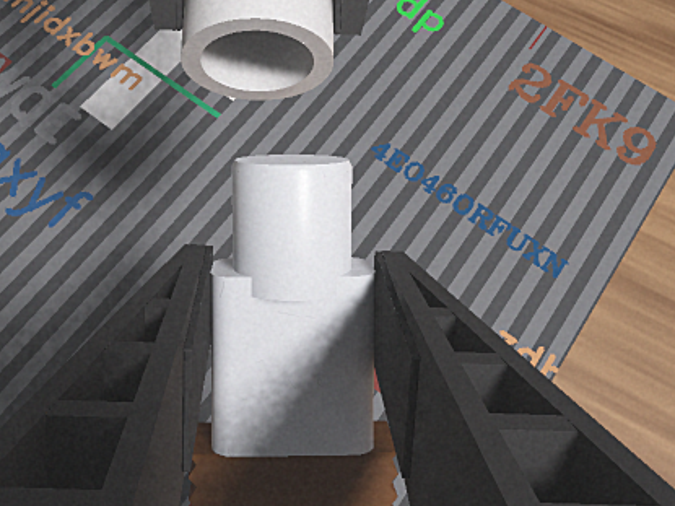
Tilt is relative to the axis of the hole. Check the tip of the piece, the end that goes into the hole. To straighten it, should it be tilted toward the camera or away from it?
Away from it

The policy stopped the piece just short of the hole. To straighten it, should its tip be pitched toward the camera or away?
Its tip should be pitched away from the camera.

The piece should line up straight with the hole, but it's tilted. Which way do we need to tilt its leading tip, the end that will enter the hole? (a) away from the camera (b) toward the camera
a

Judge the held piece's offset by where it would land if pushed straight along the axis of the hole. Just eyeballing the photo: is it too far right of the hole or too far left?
It's too far right.
